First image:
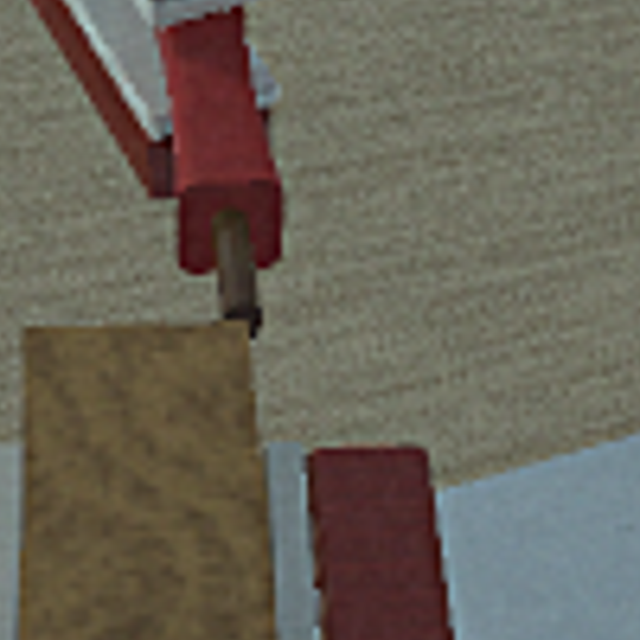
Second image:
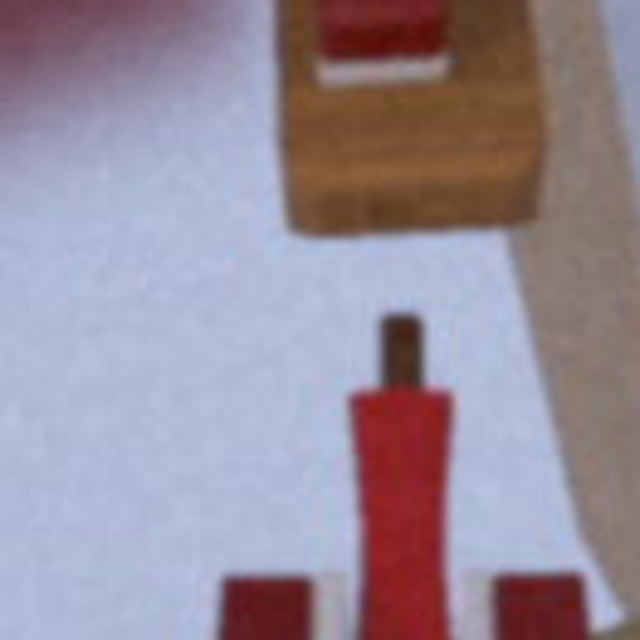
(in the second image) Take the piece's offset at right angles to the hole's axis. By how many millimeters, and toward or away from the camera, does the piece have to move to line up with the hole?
6 mm toward the camera.
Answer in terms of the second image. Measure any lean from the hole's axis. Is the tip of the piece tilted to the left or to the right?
The tip is tilted to the right.
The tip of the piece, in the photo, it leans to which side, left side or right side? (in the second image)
right
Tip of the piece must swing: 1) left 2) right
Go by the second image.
1
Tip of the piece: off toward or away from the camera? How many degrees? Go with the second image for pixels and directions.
Away, 2°
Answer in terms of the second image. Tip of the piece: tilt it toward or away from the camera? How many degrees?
Toward, 2°
